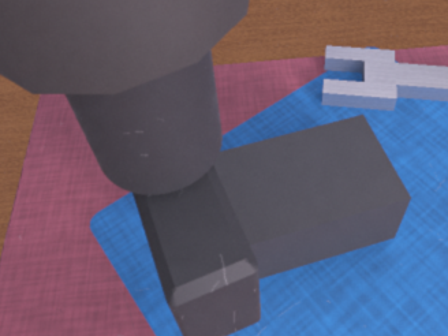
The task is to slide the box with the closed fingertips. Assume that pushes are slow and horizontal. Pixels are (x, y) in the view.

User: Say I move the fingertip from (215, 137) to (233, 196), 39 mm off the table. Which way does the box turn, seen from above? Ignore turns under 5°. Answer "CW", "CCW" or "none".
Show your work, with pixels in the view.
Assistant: In the view, it goes mostly down.
The center of mass is at (300, 198). Projected to the push's height, it's at (301, 186).
The push's line passes left of the center of mass.
Pushing down, left of the center of mass, turns it counterclockwise.
Answer: CCW
